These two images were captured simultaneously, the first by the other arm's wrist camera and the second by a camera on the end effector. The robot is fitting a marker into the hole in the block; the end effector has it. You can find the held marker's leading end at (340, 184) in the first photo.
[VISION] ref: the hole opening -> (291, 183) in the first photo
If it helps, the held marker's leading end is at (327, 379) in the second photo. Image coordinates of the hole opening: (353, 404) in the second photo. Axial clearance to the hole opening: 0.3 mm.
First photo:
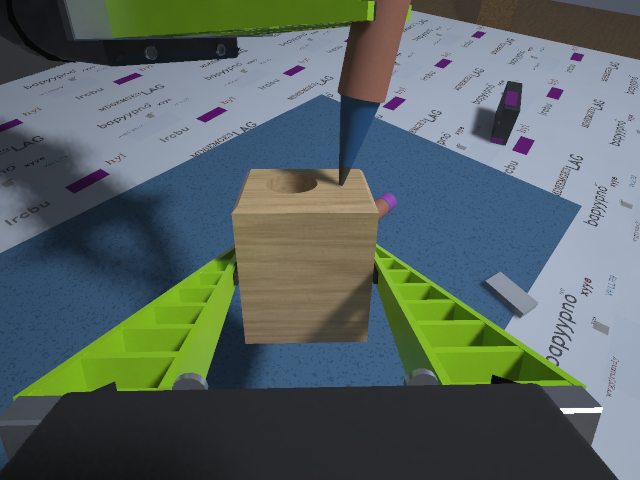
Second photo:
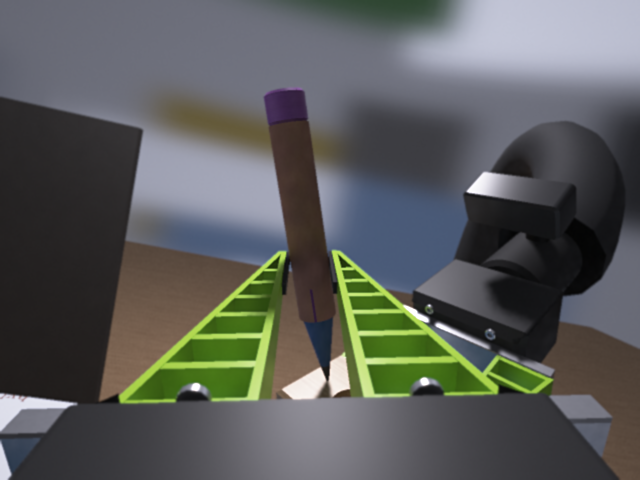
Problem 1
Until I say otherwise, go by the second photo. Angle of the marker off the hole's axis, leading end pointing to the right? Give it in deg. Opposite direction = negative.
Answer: 8.2

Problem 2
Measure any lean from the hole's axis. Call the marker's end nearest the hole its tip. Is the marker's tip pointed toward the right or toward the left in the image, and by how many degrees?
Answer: Toward the right, 8.2°

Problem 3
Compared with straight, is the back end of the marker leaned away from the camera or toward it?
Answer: Away from the camera

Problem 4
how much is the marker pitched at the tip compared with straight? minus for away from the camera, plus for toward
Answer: +6.2°

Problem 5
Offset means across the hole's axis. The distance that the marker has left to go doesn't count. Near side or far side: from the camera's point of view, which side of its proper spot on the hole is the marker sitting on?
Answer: Far side

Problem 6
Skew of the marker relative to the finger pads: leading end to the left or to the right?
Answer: right
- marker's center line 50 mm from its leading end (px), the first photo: (379, 15)
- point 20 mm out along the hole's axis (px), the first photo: (290, 123)
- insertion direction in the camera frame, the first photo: [-0.01, 0.88, 0.48]
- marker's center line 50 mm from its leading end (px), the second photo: (309, 261)
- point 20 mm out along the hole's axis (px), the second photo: (354, 358)
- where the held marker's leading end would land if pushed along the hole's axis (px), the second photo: (327, 380)
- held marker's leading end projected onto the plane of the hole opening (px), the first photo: (340, 185)

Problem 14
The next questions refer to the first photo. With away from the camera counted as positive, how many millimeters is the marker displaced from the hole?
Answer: -2 mm

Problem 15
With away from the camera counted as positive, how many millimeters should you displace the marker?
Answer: 2 mm
